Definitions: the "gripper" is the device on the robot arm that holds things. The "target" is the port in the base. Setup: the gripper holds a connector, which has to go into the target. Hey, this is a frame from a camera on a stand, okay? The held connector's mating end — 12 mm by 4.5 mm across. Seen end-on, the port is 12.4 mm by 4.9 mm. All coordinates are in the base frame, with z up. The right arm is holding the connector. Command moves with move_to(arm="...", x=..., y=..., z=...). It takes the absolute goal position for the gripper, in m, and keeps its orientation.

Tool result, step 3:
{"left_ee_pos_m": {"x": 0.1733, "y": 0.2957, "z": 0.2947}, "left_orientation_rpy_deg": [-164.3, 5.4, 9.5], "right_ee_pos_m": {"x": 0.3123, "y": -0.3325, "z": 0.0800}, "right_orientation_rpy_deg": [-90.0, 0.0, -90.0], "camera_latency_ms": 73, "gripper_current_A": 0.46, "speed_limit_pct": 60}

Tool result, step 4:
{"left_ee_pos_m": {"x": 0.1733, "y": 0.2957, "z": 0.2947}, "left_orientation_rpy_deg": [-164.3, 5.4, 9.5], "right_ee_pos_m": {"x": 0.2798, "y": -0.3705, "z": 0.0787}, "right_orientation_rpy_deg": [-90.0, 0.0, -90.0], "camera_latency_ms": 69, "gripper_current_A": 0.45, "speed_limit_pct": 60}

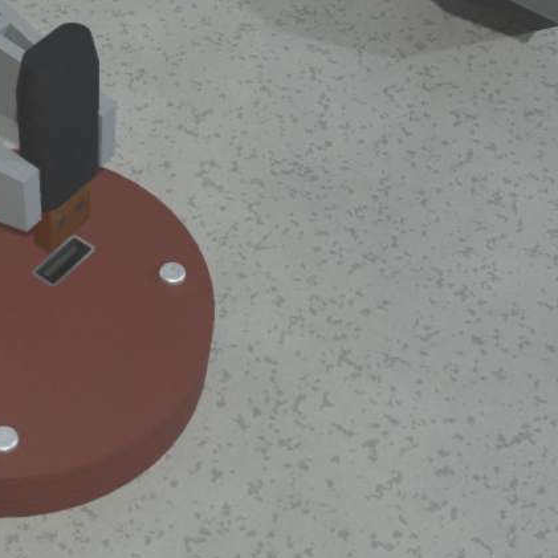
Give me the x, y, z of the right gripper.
{"x": 0.2798, "y": -0.3705, "z": 0.0787}
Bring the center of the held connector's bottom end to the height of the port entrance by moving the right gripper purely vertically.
move_to(arm="right", x=0.2798, y=-0.3705, z=0.0696)
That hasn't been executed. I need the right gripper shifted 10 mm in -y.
move_to(arm="right", x=0.2798, y=-0.3805, z=0.0787)
